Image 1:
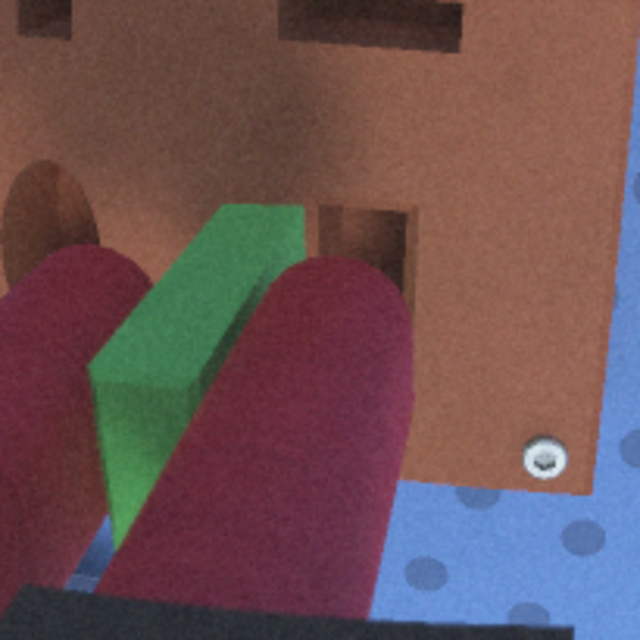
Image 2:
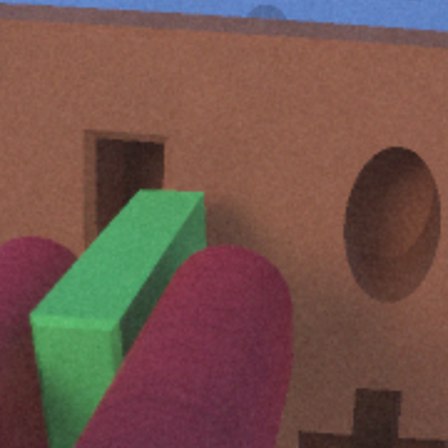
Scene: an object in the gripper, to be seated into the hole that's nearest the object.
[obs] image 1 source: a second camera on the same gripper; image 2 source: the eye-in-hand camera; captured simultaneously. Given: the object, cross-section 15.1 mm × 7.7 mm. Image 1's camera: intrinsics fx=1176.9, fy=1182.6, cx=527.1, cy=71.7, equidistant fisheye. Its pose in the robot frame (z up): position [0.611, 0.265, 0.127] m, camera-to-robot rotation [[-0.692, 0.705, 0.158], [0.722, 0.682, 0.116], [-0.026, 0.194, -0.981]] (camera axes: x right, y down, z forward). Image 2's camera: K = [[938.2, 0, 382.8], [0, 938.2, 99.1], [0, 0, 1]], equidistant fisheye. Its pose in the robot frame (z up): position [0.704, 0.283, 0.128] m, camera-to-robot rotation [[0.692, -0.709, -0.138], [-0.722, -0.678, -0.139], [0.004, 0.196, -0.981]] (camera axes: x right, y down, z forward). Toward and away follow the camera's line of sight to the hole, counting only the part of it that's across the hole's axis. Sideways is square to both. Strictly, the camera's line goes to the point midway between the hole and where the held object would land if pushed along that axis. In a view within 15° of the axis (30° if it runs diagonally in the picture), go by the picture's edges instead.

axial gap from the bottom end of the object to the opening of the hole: 6 mm
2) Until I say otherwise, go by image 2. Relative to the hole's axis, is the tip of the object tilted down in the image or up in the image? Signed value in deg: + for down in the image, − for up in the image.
0
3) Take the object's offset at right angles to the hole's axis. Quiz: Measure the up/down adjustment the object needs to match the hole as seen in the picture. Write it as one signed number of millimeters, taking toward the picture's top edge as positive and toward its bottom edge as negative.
+3 mm
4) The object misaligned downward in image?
Yes
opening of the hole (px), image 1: [358, 288]
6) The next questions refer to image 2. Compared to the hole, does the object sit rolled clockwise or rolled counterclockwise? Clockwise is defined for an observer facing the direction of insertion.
counterclockwise
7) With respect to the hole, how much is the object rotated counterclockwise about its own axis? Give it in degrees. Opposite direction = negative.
3
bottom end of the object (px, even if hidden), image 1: [268, 278]
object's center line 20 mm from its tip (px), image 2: [132, 318]
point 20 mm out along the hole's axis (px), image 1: [320, 375]
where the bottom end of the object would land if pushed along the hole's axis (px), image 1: [283, 255]
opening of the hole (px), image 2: [126, 205]
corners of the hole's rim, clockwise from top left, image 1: [316, 208], [405, 216], [399, 366], [313, 357]
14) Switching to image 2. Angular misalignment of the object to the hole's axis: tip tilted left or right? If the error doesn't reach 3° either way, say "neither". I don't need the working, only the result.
neither
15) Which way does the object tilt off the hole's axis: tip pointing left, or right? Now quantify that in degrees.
1° right
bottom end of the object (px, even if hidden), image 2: [176, 249]
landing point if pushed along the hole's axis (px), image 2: [186, 232]
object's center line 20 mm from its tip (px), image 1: [215, 367]
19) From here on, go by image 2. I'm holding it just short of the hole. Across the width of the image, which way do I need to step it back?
To the left.
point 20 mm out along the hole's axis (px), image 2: [79, 262]
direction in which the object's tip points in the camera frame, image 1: [0.01, -0.19, 0.98]
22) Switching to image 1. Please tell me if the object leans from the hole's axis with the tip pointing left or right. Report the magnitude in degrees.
1° left
